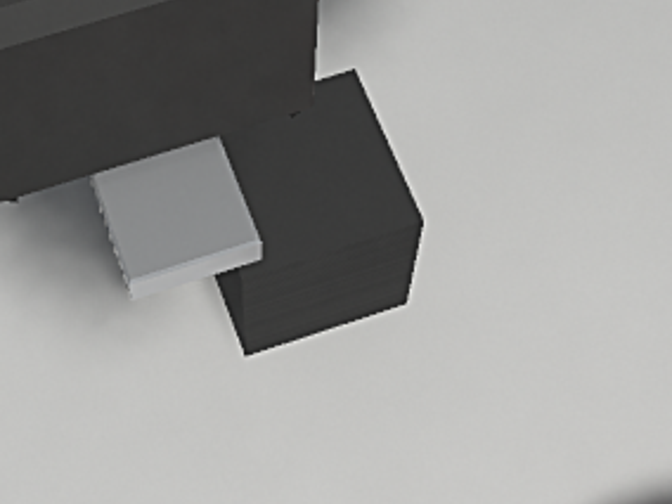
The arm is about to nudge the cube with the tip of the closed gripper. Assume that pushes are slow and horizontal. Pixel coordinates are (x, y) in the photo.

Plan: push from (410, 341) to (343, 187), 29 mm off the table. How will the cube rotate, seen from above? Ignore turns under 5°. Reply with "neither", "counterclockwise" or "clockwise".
counterclockwise
